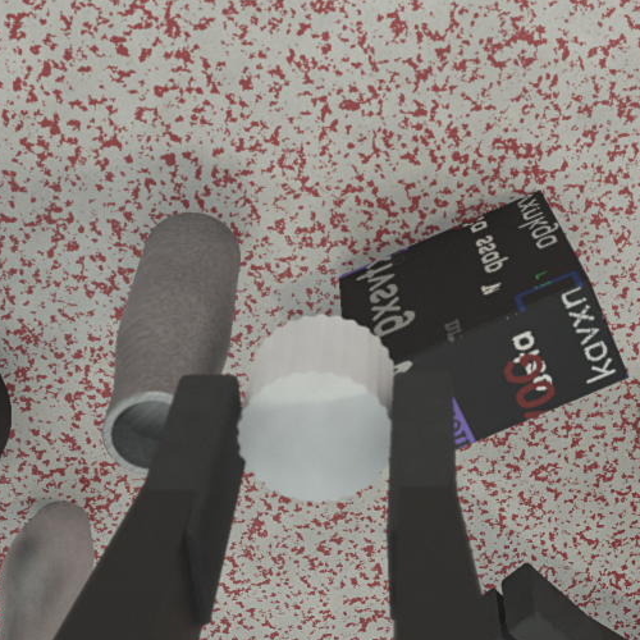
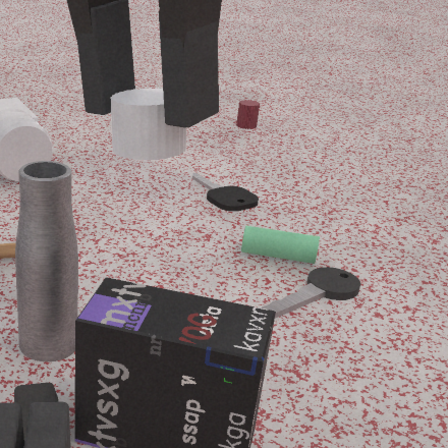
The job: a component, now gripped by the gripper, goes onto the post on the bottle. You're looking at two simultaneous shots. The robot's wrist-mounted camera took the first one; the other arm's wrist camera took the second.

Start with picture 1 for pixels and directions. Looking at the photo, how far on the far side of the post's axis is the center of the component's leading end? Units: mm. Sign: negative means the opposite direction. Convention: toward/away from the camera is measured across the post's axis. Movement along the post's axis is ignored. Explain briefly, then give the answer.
Picture 1: leading end at [323, 377], post at [153, 435]
Picture 2: leading end at [149, 148], post at [45, 170]
Let g be the gap along the axis, d the offset away from picture 1's camera, and s the offset to the right in picture 1
s ≈ 26.2 mm
In picture 1 it looks -12.7 mm out along the axis: 0.59 g + 0.8 d - 0.1 s = -12.7
In picture 2 it looks 6.2 mm out along the axis: 0.93 g - 0.21 d - 0.31 s = 6.2
Solving: g = 10.8 mm, d = -20.5 mm
Answer: -20.5

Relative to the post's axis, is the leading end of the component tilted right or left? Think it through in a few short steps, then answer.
Leading end at [323, 377]
10 mm back along its center line: [318, 414]
If it were straight, that would be at [324, 414]
The difference has a component of 5.8 px left
At about 6.76 px/mm, that's 5.8 / 6.76 = 0.9 mm
Its back end leans asin(0.9 / 10) = 5° that way, so its leading end points right
Answer: right

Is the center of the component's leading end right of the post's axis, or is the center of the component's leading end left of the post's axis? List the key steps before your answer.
Leading end at [323, 377], post at [153, 435]
Gap along the axis ≈ 10.7 mm
Pushed straight on, it lands at [322, 342]
Its miss has a component of 158.7 px right
Scale that way ≈ 6.04 px/mm
Offset = 158.7 / 6.04 = 26.3 mm
Answer: right

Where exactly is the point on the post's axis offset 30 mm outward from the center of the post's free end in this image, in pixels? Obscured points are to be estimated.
[126, 561]

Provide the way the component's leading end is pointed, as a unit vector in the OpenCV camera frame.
[-0.03, -0.38, 0.93]

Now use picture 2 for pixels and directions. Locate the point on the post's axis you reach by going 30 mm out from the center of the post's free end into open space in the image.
[43, 76]

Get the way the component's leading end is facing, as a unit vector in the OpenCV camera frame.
[0.04, 0.89, 0.45]

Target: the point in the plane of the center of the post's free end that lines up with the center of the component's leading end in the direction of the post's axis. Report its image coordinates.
[147, 181]
